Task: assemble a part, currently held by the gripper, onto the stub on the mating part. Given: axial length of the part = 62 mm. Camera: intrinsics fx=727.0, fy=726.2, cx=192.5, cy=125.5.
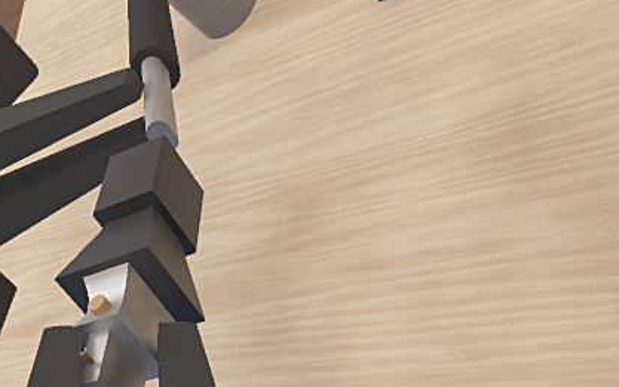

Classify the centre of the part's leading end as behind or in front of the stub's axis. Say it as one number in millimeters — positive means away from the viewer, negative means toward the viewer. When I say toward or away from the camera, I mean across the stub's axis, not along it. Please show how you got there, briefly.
Leading end at (157, 175), stub at (162, 137)
Gap along the axis ≈ 23.0 mm
Pushed straight on, it lands at (153, 128)
Its miss has a component of 10.0 px toward the viewer
Scale that way ≈ 3.24 px/mm
Offset = 10.0 / 3.24 = 3.1 mm
Answer: -3.1
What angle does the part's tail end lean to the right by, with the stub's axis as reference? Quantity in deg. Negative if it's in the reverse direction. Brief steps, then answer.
Leading end at (157, 175)
50 mm back along its center line: (120, 345)
If it were straight, that would be at (170, 327)
The difference has a component of 52.4 px to the left
At about 5.55 px/mm, that's 52.4 / 5.55 = 9.4 mm
Its tail end leans asin(9.4 / 50) = 11° that way, so its leading end points to the right
Answer: -11
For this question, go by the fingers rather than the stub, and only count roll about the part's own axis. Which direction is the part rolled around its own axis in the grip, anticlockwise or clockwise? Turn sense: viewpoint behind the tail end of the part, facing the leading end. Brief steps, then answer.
Across its leading end, its midline runs from (130, 185) to (186, 164)
Square in the fingers, that would run from (125, 171) to (190, 178)
So it's rolled about 32° anticlockwise
Answer: anticlockwise
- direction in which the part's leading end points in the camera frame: [0.10, -0.57, 0.82]
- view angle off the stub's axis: 30 degrees
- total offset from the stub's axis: 3.7 mm
